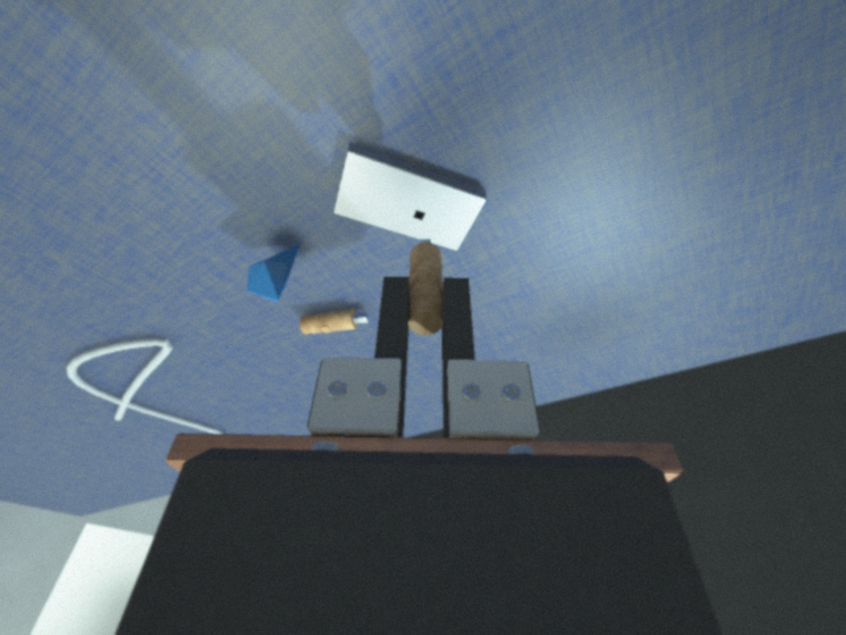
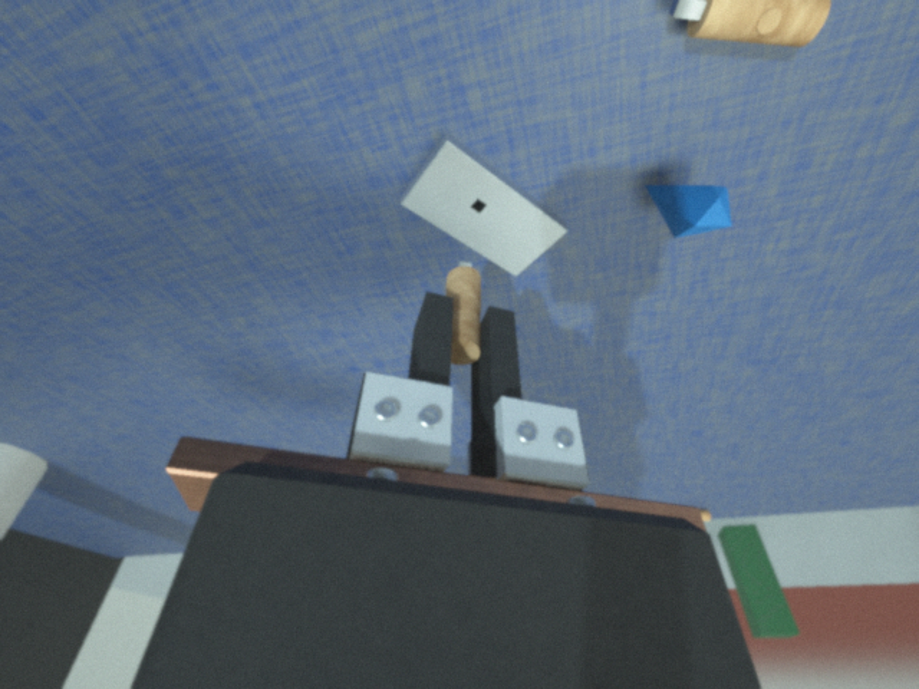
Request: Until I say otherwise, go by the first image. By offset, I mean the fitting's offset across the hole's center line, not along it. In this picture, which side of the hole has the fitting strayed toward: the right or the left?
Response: It has strayed toward the right.
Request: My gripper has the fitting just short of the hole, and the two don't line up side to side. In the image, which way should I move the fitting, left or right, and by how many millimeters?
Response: Left, 2 mm
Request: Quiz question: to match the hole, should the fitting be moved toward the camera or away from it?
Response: Away from it
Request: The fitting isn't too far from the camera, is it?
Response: No, it isn't.
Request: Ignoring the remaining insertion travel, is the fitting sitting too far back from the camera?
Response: No.
